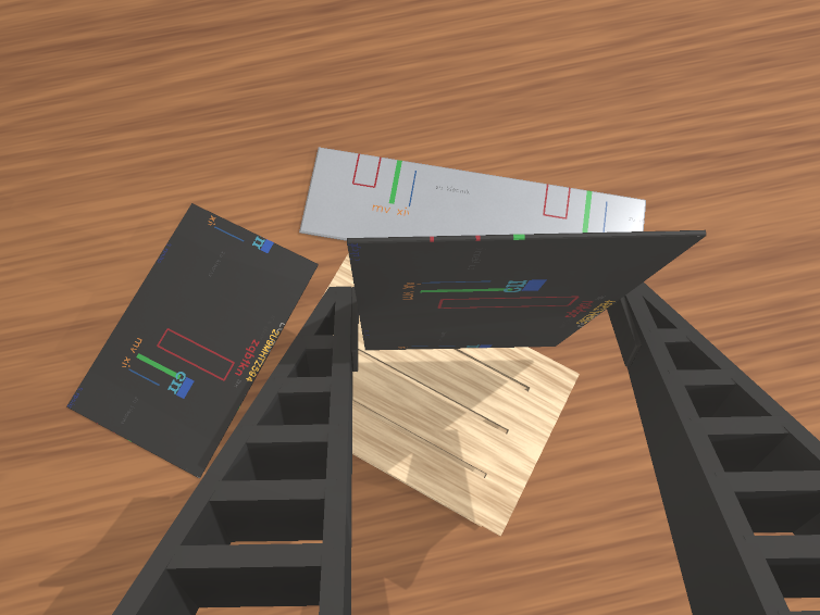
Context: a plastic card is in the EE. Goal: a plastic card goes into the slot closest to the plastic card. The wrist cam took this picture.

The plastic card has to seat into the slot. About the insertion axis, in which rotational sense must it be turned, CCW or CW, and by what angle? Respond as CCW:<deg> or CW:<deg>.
CW:30
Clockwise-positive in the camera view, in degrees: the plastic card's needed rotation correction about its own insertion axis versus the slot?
30°
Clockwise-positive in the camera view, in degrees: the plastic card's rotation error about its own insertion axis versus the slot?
-30°
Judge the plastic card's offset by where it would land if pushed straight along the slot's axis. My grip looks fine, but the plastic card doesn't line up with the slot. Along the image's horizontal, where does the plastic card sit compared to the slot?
To the right of it.
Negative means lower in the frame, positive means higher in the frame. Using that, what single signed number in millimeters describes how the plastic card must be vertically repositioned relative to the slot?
+2.0 mm
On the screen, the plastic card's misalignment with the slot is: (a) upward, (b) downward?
(b) downward
